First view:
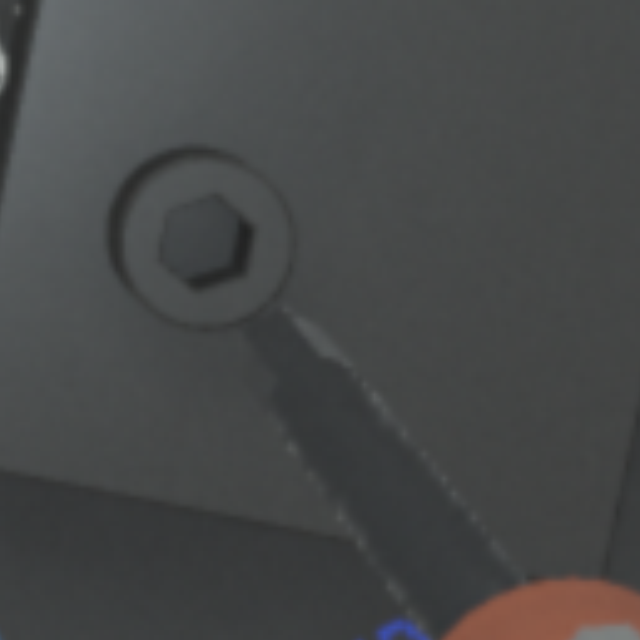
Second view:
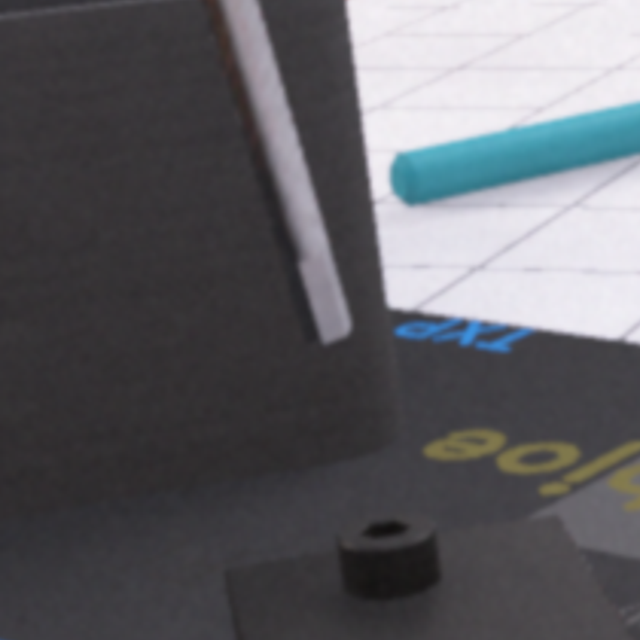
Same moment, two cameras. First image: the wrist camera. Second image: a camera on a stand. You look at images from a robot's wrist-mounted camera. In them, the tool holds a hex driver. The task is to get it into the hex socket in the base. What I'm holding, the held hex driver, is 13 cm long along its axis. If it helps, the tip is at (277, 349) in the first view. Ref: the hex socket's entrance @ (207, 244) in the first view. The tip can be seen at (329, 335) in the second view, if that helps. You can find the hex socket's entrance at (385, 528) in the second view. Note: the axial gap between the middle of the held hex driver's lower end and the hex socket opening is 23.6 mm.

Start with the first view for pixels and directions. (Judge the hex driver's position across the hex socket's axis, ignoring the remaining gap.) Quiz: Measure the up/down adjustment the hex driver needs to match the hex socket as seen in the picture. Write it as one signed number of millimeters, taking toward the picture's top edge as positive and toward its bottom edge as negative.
+3.5 mm

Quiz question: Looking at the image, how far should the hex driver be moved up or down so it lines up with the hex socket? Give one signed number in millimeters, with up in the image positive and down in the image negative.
+3.5 mm
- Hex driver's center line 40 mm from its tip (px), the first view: (472, 604)
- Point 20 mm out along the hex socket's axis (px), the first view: (252, 281)
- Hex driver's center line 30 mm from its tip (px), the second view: (250, 72)
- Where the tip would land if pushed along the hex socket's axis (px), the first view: (221, 298)

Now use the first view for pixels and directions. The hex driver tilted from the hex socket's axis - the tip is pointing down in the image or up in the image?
Up
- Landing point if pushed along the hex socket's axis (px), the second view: (358, 537)

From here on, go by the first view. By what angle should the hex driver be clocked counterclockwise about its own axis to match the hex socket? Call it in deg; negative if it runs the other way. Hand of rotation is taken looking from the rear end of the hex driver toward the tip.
-10

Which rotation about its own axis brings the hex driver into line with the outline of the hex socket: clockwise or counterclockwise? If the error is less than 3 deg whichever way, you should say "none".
Clockwise
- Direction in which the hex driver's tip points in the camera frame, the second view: [0.18, 0.83, 0.53]

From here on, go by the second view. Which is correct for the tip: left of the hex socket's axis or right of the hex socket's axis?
Left

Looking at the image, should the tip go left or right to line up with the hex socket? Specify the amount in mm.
Right, 3.1 mm
